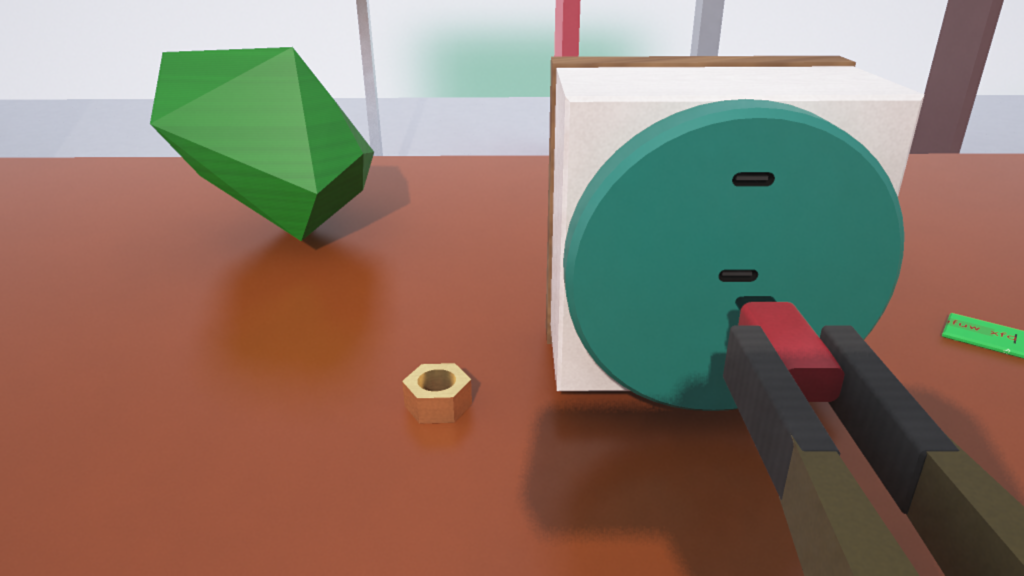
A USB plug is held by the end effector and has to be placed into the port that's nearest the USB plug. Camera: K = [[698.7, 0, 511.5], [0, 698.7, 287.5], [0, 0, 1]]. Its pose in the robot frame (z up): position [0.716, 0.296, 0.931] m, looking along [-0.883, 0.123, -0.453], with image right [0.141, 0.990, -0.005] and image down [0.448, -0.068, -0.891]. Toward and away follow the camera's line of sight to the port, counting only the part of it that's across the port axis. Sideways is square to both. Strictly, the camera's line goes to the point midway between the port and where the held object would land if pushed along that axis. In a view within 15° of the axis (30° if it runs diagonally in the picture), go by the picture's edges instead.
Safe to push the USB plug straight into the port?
Yes. It's lined up and straight, so push it straight in.
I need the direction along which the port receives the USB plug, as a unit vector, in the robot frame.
[-0.99, 0.14, 0.00]
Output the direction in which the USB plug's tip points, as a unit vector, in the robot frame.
[-0.99, 0.14, -0.01]
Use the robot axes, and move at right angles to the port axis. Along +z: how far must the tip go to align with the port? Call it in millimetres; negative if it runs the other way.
0.0
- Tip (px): (754, 300)
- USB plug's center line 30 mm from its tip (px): (809, 381)
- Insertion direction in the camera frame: [0.00, -0.45, 0.89]
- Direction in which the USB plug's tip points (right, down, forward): [0.00, -0.45, 0.89]
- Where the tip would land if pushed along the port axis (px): (738, 275)
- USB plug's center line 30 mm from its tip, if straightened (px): (808, 383)
